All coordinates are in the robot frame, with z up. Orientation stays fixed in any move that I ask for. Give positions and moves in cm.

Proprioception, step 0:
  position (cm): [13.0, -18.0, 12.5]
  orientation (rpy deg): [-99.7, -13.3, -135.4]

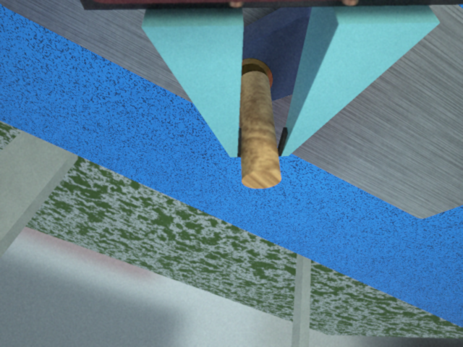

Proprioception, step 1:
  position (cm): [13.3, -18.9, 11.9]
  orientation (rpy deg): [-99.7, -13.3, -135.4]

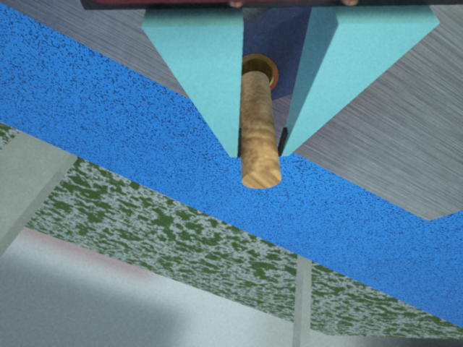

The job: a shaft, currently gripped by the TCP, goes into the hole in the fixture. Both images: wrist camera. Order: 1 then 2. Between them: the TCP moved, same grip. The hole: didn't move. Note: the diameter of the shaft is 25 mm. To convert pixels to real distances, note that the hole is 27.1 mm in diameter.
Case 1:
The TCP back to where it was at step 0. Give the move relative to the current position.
[-0.3, 0.9, 0.6]

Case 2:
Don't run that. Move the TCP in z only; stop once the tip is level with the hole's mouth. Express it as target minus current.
[0.0, 0.0, -1.2]
